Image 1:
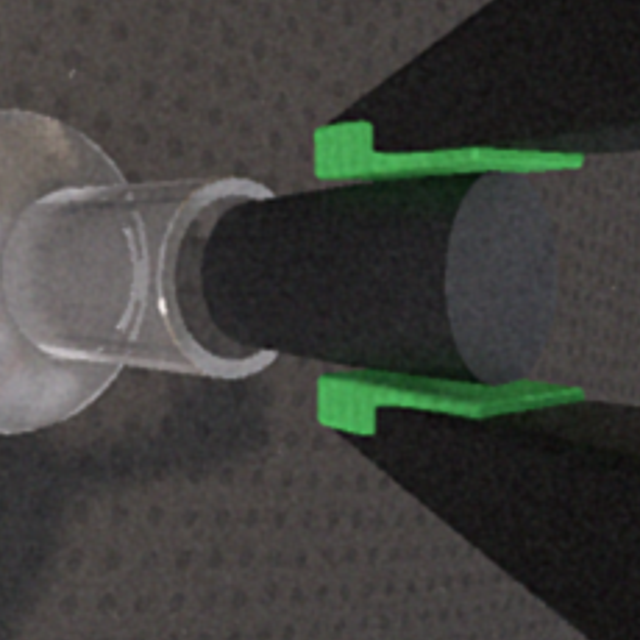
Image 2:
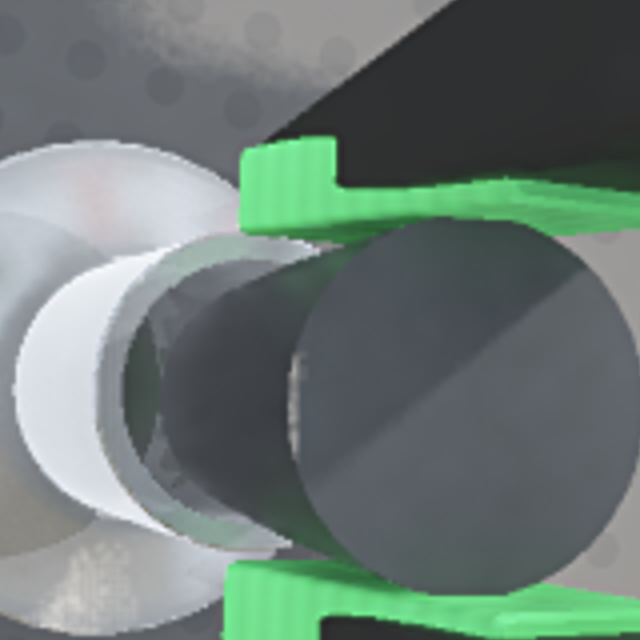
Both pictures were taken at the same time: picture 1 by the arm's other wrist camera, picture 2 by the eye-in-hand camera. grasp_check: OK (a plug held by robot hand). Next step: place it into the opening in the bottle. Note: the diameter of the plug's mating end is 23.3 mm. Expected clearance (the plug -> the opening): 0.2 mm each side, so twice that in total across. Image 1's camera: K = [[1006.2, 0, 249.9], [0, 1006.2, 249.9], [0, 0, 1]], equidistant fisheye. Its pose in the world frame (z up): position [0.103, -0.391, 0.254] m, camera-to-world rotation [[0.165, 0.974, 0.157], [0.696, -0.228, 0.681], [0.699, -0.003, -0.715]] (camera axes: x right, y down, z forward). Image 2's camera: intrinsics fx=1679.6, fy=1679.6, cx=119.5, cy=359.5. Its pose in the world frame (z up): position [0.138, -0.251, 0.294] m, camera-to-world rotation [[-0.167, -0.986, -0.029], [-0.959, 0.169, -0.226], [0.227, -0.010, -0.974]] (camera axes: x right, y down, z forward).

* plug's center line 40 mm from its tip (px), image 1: [505, 277]
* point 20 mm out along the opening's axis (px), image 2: [328, 393]
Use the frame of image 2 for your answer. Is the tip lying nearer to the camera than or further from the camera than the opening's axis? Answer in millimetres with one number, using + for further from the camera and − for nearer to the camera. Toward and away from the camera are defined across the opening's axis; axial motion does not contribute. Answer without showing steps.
0.7
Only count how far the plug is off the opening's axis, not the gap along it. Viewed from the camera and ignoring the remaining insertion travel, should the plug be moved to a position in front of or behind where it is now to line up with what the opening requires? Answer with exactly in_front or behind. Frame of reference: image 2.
in_front
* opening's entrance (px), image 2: [250, 391]
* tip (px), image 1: [255, 273]
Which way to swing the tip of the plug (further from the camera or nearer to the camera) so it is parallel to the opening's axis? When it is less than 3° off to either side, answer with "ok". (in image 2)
ok
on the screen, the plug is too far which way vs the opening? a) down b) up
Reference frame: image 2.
a
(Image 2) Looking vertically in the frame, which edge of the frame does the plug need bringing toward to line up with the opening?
The top edge
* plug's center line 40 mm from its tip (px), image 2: [469, 406]
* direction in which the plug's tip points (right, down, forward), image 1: [-0.70, 0.00, 0.72]
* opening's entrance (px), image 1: [238, 277]
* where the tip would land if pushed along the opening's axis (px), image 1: [234, 273]
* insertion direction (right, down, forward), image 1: [-0.70, 0.00, 0.72]
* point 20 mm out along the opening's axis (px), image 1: [345, 279]
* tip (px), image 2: [272, 398]
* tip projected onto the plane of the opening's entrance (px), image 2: [257, 398]
